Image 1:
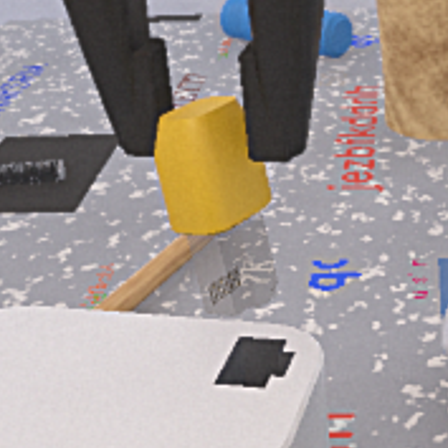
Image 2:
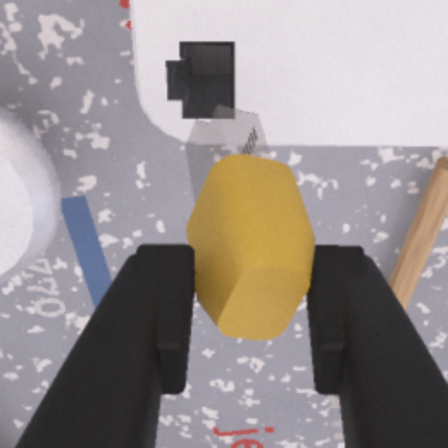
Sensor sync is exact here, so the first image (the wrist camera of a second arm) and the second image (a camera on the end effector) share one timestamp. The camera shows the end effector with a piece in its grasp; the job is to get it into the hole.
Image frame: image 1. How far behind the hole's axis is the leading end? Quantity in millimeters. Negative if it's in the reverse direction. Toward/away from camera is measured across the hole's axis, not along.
6
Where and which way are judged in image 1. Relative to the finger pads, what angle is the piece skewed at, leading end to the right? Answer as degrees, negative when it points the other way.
9
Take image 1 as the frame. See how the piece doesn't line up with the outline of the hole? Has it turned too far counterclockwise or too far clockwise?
clockwise
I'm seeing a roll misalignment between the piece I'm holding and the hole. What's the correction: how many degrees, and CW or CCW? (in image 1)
20° CCW
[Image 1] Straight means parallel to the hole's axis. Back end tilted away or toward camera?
away
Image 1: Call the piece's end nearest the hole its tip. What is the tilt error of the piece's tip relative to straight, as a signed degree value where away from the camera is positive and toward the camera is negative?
-8°
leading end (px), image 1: (242, 299)
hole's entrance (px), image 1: (251, 361)
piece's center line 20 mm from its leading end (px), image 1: (216, 187)
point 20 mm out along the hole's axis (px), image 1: (241, 253)
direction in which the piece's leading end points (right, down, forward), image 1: [0.19, 0.96, 0.22]
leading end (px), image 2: (224, 139)
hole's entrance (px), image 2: (208, 81)
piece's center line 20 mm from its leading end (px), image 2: (245, 227)
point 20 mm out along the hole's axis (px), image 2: (201, 148)
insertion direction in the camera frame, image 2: [-0.01, -0.52, 0.85]
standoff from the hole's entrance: 8 mm
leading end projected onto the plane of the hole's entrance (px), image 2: (225, 114)
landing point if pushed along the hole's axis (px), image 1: (246, 339)
